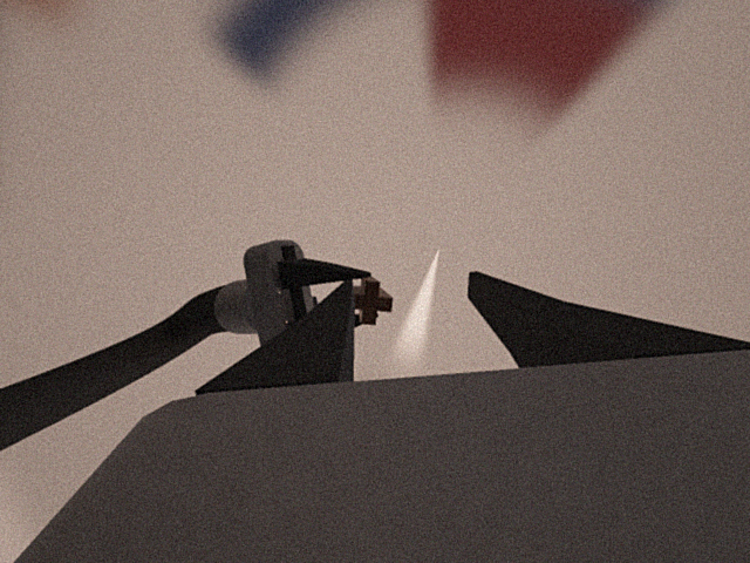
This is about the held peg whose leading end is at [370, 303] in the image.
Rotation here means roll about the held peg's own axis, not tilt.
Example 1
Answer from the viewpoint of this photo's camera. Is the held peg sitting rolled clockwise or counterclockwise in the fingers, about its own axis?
clockwise
